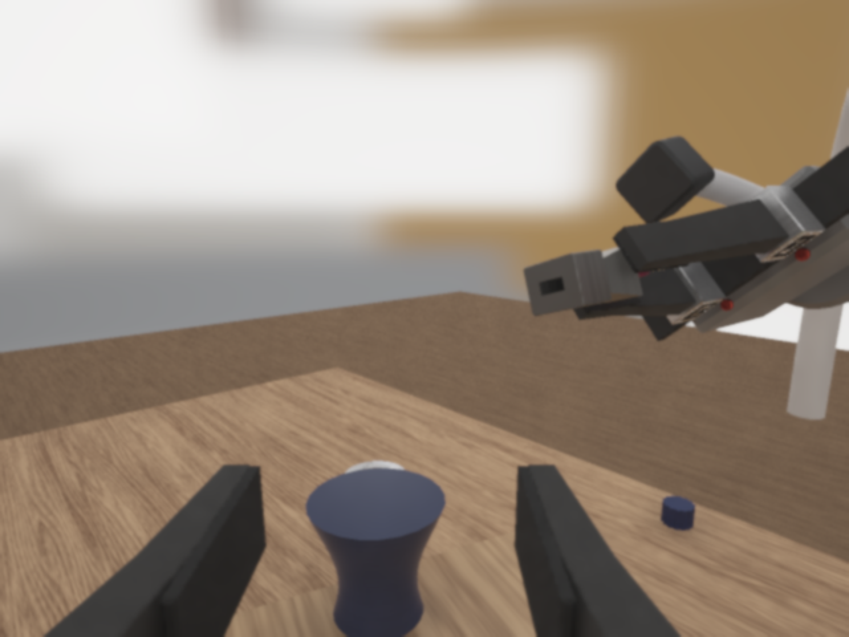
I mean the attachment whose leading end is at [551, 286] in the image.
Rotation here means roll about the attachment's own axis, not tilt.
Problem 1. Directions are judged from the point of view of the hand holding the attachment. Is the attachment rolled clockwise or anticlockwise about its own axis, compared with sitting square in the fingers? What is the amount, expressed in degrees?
anticlockwise, 24°
